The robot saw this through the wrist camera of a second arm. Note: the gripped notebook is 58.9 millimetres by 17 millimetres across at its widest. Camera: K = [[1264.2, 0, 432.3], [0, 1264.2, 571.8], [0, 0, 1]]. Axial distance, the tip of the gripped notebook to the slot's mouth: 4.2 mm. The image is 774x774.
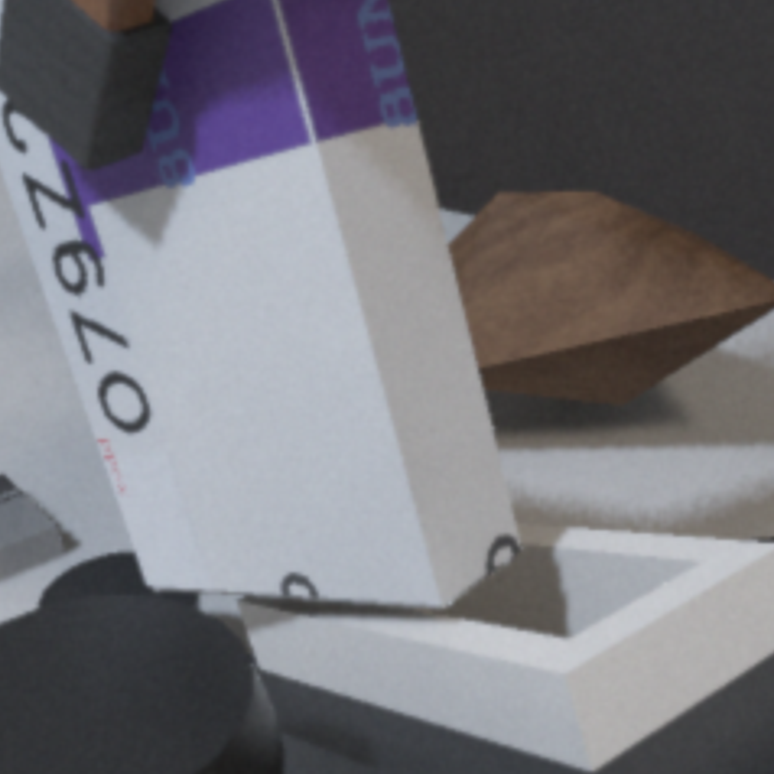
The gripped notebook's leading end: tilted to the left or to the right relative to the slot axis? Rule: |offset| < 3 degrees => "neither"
neither
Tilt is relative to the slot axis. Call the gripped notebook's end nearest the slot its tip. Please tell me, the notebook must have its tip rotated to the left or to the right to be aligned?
To the right.
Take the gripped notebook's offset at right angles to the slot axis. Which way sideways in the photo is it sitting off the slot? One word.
left
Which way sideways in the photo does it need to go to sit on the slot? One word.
right
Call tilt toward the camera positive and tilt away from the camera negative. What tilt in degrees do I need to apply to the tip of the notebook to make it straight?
+3°
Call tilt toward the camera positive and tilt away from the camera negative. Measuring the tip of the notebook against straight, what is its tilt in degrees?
-3°
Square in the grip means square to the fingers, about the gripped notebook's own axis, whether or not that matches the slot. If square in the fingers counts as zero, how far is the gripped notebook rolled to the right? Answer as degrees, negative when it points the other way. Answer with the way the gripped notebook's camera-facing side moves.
-1
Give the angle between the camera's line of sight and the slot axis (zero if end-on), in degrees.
73 degrees
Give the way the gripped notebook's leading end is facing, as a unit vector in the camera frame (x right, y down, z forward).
[0.25, 0.91, 0.32]
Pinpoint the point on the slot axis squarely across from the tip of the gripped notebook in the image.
[464, 547]
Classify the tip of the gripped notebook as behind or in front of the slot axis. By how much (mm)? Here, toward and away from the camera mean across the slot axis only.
behind, 8 mm
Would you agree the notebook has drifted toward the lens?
No
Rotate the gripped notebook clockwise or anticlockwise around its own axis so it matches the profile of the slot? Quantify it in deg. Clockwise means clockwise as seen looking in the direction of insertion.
clockwise, 14 degrees
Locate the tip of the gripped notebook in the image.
[322, 576]
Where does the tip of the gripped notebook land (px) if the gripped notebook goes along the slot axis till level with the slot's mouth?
[331, 603]
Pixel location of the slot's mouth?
[472, 576]
